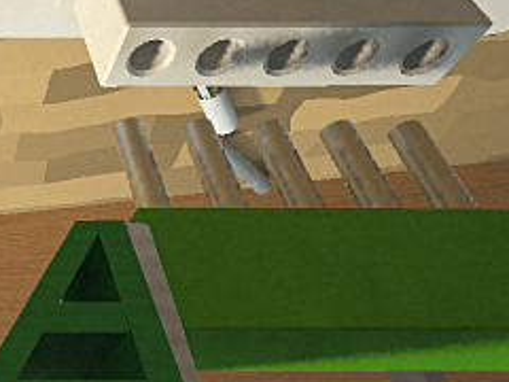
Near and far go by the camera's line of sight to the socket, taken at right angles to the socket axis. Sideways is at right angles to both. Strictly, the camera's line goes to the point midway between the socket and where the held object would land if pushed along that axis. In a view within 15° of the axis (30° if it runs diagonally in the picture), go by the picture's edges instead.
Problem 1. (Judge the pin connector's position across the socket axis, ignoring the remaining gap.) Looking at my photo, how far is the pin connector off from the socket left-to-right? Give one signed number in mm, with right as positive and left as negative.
-5.1 mm
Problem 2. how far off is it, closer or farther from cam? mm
farther, 0.6 mm
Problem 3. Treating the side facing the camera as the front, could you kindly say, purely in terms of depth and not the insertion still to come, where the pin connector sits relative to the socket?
Behind it
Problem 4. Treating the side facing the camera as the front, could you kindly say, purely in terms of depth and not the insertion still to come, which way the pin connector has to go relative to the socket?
Toward the front
